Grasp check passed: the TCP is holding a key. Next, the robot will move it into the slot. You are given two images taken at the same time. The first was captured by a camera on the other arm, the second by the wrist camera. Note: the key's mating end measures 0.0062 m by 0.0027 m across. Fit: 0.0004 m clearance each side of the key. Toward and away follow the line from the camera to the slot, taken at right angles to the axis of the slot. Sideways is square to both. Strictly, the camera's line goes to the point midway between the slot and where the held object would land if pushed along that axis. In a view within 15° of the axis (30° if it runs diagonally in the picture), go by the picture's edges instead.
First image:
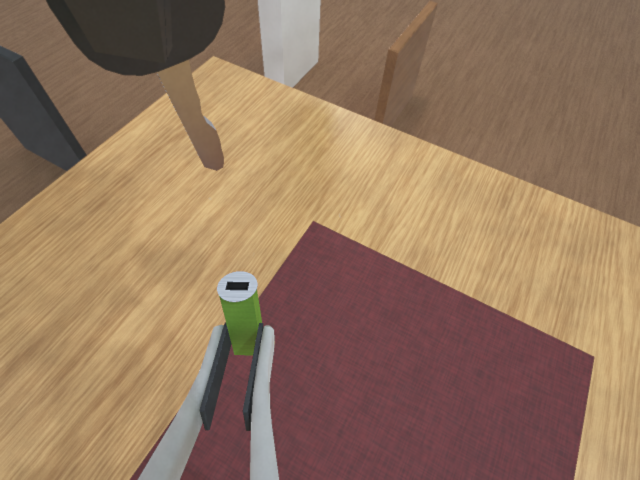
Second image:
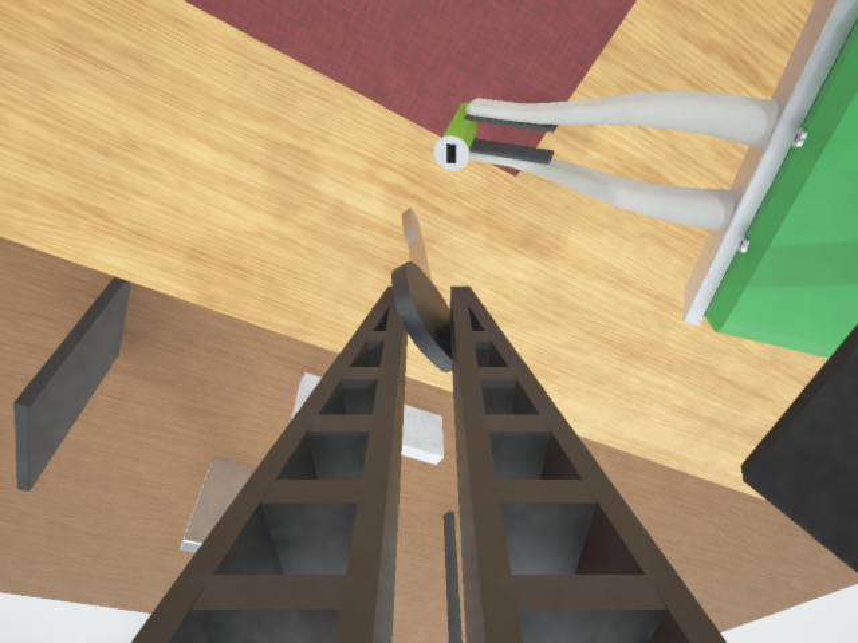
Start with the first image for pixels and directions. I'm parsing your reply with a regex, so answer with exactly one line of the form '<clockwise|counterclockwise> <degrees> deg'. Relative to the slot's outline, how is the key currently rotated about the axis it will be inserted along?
counterclockwise 30 deg

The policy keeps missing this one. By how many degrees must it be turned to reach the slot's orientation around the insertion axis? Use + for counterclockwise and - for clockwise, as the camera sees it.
-30°

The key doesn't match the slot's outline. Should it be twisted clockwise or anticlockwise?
clockwise

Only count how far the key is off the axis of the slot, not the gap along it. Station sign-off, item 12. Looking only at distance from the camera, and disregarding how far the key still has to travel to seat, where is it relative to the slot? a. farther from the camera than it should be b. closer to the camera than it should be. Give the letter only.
a

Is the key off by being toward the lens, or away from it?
Away from the lens, 3.7 mm.

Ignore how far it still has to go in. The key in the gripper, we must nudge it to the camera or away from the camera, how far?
To the camera, 3.7 mm.

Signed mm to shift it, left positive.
1.1 mm

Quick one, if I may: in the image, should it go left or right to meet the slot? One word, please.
left

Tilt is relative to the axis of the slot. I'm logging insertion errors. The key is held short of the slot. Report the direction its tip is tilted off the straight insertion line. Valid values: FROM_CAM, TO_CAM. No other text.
FROM_CAM

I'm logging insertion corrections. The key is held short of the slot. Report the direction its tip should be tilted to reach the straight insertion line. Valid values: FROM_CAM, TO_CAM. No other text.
TO_CAM

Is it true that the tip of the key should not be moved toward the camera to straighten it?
No

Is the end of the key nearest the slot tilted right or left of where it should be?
right

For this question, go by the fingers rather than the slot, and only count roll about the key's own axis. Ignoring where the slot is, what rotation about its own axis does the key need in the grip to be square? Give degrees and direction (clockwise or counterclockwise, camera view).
31° clockwise

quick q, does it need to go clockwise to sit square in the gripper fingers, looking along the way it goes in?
yes

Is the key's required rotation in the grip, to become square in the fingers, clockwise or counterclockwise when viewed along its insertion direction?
Clockwise
